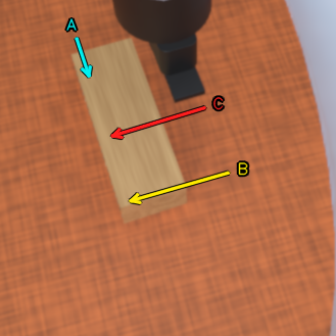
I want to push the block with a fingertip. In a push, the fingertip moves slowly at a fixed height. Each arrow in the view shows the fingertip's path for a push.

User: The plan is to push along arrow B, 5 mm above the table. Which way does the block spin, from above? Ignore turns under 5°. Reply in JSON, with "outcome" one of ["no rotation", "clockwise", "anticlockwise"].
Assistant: {"outcome": "clockwise"}
